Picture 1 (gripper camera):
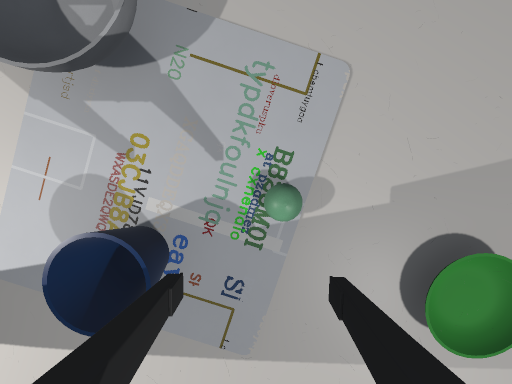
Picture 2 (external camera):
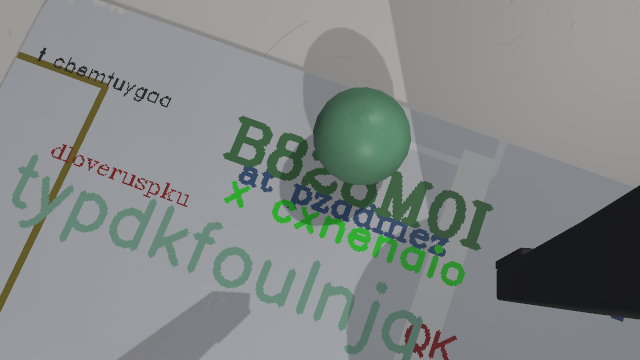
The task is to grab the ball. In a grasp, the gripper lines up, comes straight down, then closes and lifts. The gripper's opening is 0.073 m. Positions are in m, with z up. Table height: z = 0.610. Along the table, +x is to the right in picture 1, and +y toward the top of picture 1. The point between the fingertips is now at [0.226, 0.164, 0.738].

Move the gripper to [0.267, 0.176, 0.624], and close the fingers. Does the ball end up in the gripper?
No.

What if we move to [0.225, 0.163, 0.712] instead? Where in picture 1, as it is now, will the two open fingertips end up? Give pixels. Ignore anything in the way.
[193, 266] and [314, 269]

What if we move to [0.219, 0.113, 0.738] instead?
[172, 378] and [312, 382]

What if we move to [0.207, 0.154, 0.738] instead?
[146, 302] and [290, 305]

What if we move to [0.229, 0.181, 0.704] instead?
[203, 233] and [319, 236]

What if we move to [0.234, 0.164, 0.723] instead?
[205, 272] and [335, 275]

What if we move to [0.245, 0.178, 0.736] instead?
[220, 256] and [365, 259]

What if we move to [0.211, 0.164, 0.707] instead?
[174, 261] and [290, 264]

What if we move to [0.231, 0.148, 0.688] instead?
[211, 274] and [315, 276]
